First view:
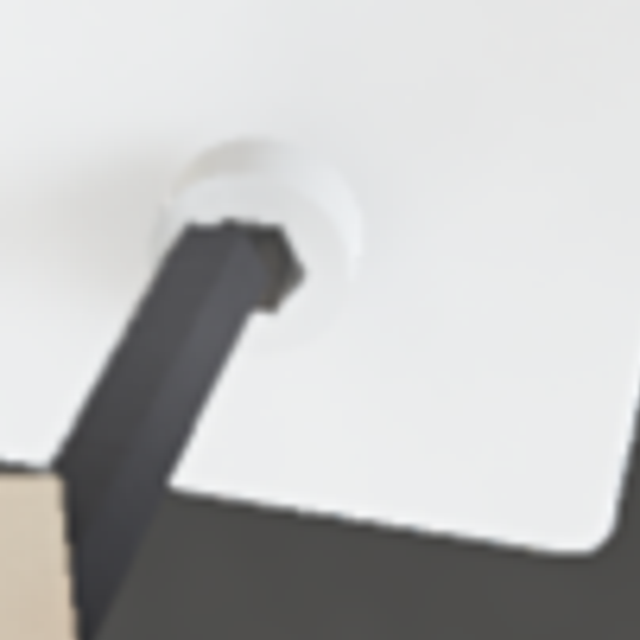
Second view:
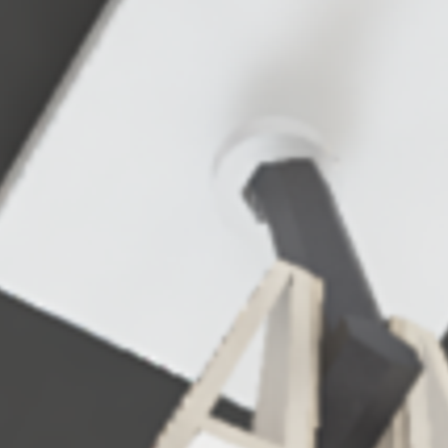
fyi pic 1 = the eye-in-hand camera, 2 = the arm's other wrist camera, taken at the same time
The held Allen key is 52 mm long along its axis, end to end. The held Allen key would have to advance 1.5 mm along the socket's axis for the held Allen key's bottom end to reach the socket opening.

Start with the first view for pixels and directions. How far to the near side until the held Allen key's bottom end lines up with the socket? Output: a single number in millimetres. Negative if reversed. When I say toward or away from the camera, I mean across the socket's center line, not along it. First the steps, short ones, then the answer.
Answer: The first view: tip at (216, 265), socket at (248, 267)
The second view: tip at (293, 186), socket at (277, 193)
Let g be the gap along the axis, d the offset away from the first view's camera, and s the offset to the right in the first view
s ≈ -2.2 mm
In the first view it looks 0.6 mm out along the axis: 0.54 g + 0.84 d + 0.01 s = 0.6
In the second view it looks -0.4 mm out along the axis: 0.39 g - 0.74 d + 0.55 s = -0.4
Solving: g = 1.6 mm, d = -0.3 mm
=> -0.3
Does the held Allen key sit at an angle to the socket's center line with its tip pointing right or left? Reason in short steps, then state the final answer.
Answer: Tip at (216, 265)
30 mm back along its center line: (81, 524)
If it were straight, that would be at (117, 530)
The difference has a component of 35.6 px left
At about 16.88 px/mm, that's 35.6 / 16.88 = 2.1 mm
Its tail end leans asin(2.1 / 30) = 4° that way, so its tip points right
=> Right
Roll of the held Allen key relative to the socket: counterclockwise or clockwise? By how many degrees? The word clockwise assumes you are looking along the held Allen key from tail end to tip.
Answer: Counterclockwise, 3 degrees
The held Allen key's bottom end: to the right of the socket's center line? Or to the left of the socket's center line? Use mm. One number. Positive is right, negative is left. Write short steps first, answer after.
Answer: Tip at (216, 265), socket at (248, 267)
Gap along the axis ≈ 1.5 mm
Pushed straight in, it lands at (220, 254)
Its miss has a component of 31.0 px left
Scale that way ≈ 14.39 px/mm
Offset = 31.0 / 14.39 = 2.2 mm
=> -2.2
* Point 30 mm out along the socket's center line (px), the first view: (155, 530)
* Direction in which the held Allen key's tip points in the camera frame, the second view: [-0.16, -0.40, 0.90]
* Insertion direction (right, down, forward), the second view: [-0.12, -0.46, 0.88]
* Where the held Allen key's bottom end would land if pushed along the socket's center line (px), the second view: (292, 181)
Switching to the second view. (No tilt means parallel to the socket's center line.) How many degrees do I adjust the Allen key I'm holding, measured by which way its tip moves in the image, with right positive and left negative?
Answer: 3°
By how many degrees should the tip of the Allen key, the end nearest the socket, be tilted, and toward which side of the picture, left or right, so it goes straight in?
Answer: 3° to the right
